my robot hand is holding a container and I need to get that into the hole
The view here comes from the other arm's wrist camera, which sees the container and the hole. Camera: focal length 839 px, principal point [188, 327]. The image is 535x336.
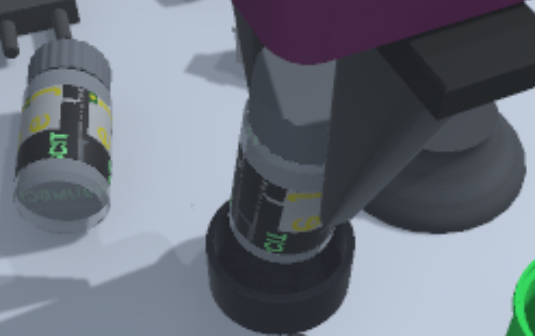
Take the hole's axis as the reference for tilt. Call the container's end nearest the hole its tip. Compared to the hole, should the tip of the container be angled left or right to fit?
Right.
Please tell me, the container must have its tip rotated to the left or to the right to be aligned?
To the right.
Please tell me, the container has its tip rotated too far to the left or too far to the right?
Too far to the left.
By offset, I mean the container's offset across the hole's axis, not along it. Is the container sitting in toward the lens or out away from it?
out
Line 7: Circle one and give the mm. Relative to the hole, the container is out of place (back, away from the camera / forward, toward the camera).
Back, away from the camera, 1.5 mm
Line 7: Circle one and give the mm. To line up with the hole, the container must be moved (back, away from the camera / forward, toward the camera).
Forward, toward the camera, 1.5 mm
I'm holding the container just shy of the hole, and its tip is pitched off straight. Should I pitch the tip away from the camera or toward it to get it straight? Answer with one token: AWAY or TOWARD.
TOWARD
